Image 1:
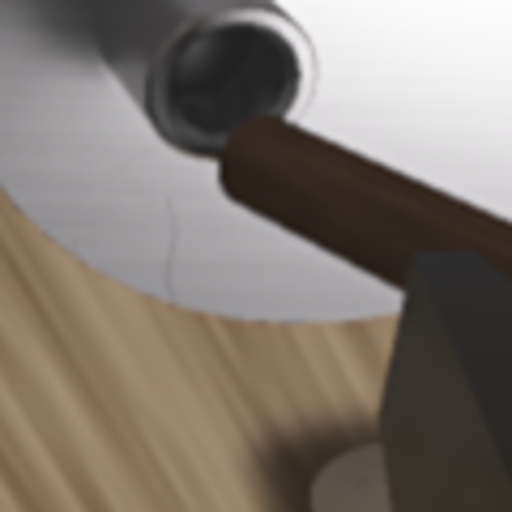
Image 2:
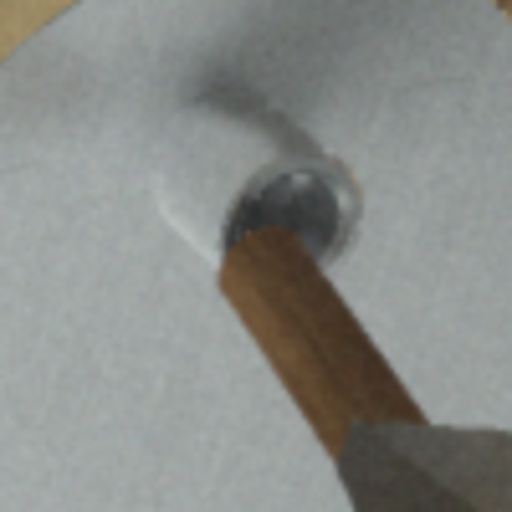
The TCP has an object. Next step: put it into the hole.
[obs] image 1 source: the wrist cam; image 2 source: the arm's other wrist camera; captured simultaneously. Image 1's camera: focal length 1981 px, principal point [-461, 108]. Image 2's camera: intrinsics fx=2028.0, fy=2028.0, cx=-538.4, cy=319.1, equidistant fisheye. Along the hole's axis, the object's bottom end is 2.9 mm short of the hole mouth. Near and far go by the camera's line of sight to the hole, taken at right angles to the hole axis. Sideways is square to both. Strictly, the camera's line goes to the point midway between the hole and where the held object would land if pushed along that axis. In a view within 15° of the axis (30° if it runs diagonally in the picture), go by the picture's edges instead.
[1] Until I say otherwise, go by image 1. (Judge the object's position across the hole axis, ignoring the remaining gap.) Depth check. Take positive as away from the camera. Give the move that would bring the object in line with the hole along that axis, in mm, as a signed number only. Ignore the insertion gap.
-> -4.4
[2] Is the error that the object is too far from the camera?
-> Yes
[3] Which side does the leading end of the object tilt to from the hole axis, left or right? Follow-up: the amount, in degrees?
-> 16° left
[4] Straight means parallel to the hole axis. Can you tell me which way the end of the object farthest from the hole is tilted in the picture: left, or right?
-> Right
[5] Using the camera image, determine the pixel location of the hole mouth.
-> [232, 85]
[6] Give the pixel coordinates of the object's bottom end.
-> [255, 159]
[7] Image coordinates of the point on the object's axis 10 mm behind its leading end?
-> [343, 202]
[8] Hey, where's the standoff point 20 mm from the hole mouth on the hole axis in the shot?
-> [340, 209]
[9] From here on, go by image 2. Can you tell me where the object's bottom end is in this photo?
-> [256, 259]
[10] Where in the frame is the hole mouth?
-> [295, 231]
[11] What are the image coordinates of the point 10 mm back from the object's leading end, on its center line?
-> [319, 351]
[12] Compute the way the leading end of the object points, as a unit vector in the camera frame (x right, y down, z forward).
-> [-0.21, -0.67, 0.71]
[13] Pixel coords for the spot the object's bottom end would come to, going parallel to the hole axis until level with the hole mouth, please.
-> [239, 242]
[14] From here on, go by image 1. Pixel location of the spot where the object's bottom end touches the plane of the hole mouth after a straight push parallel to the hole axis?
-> [241, 142]
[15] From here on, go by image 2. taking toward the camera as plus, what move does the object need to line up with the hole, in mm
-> -3.3 mm
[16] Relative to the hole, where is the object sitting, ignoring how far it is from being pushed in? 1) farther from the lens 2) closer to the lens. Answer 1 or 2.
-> 2
